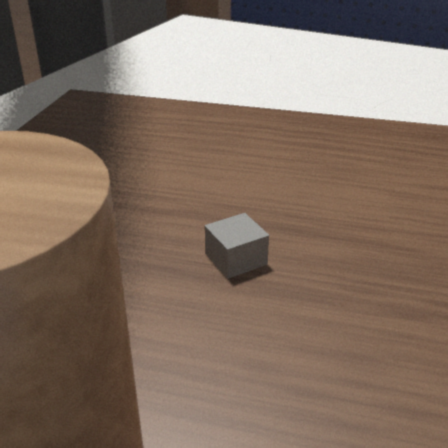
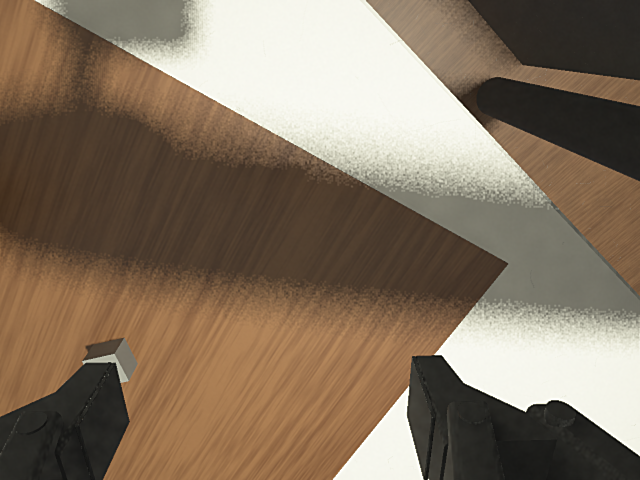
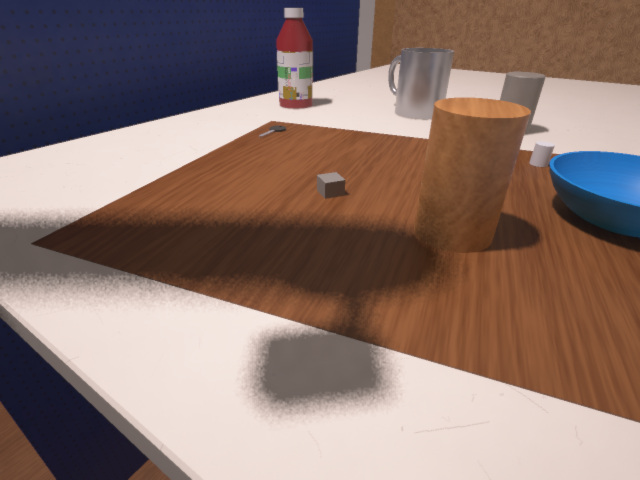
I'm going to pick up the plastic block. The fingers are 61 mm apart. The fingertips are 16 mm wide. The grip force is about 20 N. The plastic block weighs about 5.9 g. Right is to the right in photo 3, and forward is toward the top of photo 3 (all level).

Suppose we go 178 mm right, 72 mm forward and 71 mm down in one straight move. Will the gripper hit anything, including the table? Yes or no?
Yes
